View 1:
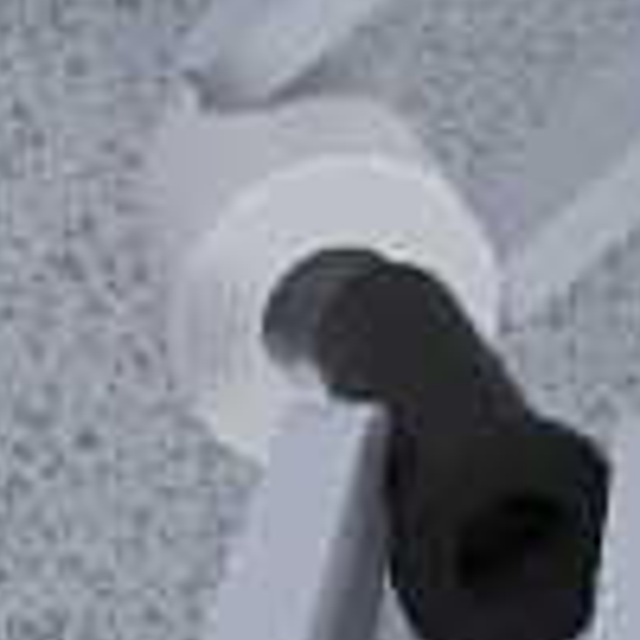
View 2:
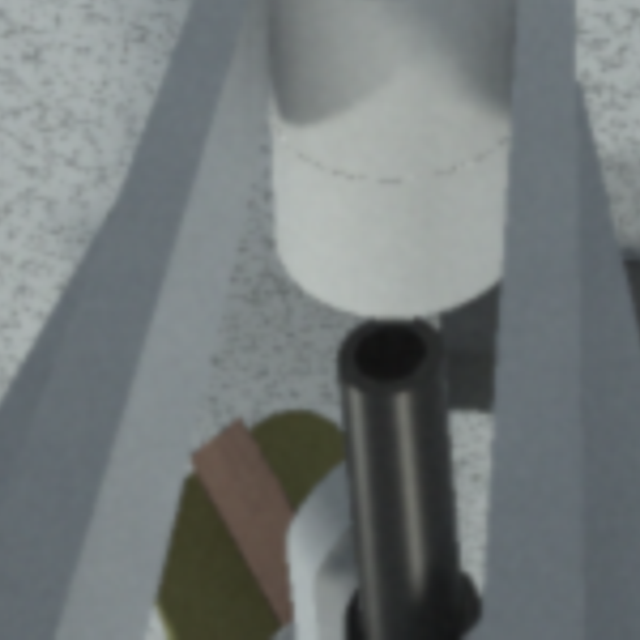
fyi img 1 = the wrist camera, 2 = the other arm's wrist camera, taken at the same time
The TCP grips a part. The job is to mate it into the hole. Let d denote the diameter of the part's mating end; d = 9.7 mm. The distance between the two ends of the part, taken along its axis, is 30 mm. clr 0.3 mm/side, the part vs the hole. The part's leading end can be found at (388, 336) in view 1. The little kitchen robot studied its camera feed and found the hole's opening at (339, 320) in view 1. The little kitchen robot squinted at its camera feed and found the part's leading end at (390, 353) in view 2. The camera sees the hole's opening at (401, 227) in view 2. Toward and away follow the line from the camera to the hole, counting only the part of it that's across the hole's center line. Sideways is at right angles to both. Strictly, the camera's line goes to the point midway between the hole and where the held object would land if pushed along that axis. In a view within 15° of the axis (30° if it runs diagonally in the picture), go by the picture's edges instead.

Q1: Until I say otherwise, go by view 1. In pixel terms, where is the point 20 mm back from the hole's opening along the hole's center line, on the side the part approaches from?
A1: (391, 433)

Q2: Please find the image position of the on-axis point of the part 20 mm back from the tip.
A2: (467, 469)

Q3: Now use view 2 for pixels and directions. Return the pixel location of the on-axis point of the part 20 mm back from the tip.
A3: (406, 543)

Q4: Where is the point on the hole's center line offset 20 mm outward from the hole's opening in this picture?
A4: (404, 417)

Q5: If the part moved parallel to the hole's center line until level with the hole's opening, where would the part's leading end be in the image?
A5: (388, 249)

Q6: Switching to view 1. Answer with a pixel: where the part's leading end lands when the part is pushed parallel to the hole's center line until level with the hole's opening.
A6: (360, 282)

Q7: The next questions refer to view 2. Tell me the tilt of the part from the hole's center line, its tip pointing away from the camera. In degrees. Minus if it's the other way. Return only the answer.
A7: 1

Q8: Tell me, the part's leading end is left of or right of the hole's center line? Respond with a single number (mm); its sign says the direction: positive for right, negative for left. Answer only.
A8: -1

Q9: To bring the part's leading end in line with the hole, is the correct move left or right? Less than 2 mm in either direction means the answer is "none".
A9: none

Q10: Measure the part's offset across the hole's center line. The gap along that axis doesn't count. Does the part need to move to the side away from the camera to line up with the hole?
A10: Yes

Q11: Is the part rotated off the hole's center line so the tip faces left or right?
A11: left

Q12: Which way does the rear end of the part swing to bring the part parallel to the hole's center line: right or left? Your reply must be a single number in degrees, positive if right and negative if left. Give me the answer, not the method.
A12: -3
